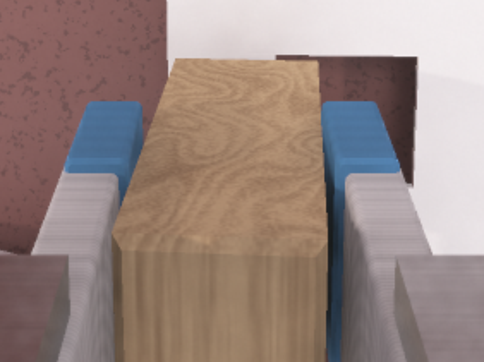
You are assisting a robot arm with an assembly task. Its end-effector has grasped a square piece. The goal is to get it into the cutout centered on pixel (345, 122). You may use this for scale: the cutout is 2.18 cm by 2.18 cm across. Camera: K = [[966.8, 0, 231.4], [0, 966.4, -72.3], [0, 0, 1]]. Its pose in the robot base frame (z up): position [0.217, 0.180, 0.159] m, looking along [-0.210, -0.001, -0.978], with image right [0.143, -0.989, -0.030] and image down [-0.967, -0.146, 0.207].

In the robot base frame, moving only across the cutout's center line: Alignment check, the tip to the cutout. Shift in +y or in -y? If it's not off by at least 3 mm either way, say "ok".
-y
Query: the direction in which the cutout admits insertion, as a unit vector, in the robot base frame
[0.00, 0.00, -1.00]
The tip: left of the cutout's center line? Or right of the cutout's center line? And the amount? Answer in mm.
15.1 mm left
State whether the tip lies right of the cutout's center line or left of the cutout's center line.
Left
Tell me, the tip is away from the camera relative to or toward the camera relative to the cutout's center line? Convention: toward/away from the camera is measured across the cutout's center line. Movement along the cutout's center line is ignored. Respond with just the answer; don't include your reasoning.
Toward
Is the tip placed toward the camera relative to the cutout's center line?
Yes
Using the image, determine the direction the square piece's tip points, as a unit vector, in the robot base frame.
[0.01, -0.04, -1.00]
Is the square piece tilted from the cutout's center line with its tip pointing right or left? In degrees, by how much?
2 degrees right
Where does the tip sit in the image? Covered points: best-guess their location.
x=246, y=123
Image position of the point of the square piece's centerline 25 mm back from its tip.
x=236, y=203
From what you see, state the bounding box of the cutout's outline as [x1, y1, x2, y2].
[274, 54, 418, 188]
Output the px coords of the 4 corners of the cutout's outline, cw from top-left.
x=275, y=54, x=418, y=56, x=413, y=188, x=274, y=186
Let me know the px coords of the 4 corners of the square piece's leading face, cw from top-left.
x=184, y=62, x=309, y=65, x=307, y=182, x=185, y=178
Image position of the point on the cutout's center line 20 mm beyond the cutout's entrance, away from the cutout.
x=358, y=182
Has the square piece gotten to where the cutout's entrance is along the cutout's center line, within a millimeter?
No
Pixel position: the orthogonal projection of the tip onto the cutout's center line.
x=347, y=132
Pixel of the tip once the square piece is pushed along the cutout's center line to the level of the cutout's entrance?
x=246, y=113
